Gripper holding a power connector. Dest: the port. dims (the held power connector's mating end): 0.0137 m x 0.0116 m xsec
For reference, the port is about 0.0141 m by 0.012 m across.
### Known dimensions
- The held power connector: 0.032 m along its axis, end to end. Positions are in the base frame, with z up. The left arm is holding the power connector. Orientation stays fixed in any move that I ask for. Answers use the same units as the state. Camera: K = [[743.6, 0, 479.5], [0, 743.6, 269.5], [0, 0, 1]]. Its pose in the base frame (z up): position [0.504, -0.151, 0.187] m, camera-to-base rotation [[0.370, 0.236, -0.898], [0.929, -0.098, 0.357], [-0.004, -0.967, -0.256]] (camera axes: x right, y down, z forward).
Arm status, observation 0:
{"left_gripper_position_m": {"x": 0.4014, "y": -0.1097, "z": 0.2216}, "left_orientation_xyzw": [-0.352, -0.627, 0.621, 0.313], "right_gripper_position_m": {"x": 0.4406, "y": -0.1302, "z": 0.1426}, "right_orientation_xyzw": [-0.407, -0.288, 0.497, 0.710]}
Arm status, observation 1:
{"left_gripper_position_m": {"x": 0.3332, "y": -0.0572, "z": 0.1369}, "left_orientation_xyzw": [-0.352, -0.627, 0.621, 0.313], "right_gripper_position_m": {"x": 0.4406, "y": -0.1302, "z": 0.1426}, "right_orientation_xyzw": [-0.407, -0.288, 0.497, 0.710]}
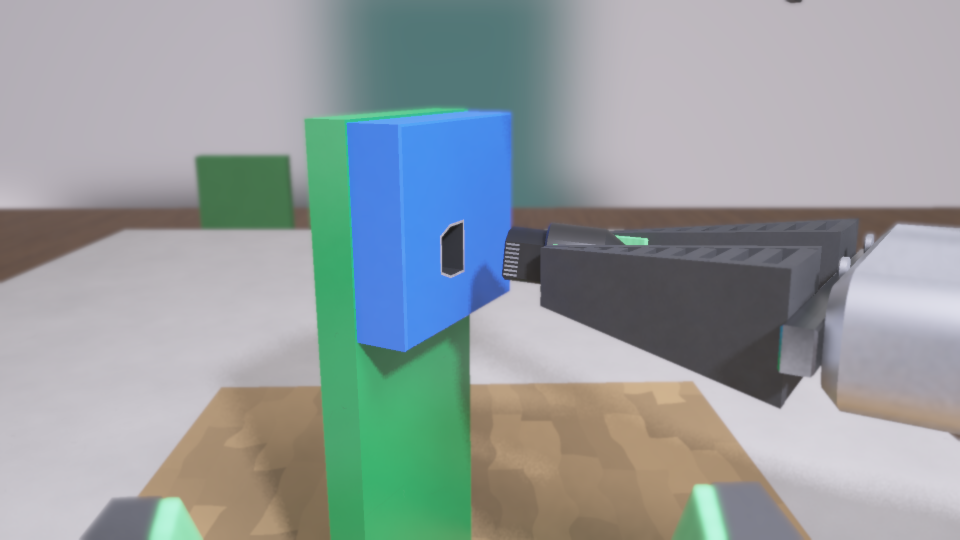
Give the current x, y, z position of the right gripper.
{"x": 0.4406, "y": -0.1302, "z": 0.1426}

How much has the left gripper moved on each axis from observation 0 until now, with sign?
{"x": -0.0682, "y": 0.0525, "z": -0.0847}

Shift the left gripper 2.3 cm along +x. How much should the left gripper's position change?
{"x": 0.0230, "y": 0.0000, "z": 0.0000}

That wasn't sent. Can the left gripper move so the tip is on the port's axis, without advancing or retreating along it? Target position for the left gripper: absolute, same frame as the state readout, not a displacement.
{"x": 0.3330, "y": -0.0570, "z": 0.1360}
